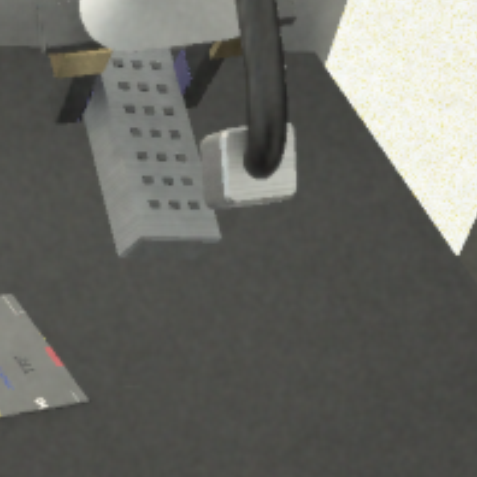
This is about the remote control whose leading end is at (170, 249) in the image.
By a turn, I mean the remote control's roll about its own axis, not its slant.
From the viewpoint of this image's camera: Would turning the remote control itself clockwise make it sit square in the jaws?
no
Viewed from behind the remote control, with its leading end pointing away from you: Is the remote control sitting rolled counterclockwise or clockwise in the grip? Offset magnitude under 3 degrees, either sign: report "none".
counterclockwise
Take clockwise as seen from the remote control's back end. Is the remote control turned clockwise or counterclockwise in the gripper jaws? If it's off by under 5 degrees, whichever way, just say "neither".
counterclockwise
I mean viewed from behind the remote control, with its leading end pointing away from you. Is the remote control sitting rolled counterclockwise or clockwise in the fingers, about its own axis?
counterclockwise
